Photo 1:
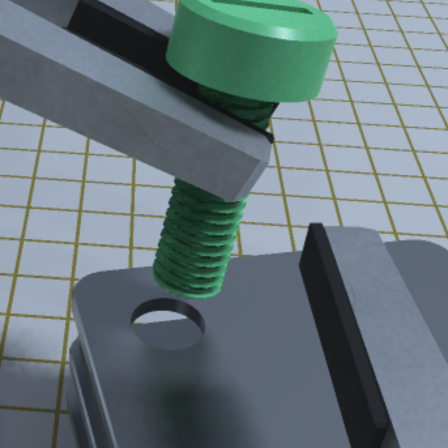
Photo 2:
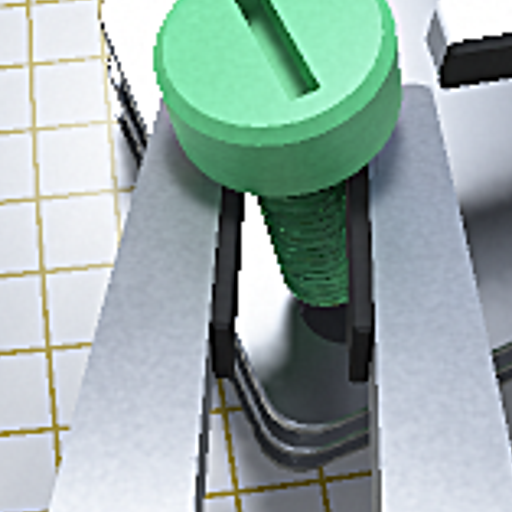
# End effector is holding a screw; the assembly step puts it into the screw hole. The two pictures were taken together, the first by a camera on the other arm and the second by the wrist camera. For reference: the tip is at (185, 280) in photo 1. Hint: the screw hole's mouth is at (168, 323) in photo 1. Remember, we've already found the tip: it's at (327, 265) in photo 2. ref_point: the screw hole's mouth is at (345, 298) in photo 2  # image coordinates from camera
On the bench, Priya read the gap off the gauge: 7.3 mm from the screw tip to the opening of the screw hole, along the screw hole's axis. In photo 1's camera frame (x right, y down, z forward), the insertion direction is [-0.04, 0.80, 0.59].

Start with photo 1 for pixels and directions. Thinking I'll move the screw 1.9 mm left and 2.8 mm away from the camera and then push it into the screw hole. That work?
No. That move goes the wrong way. Swing the screw's top 6 deg left and 10 deg towards the camera, pivoting on its tip. Move the screw 1.9 mm left and 2.8 mm towards the camera. Then push it straight in.
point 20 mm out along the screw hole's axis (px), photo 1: (180, 227)
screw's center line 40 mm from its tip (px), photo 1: (248, 47)
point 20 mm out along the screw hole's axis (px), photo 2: (361, 239)
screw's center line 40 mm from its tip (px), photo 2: (281, 74)
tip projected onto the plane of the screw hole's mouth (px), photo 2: (322, 285)
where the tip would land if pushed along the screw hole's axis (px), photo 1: (181, 313)

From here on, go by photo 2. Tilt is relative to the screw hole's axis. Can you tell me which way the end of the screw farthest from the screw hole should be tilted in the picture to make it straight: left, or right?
Right

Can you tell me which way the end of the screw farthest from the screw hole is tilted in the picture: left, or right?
Left
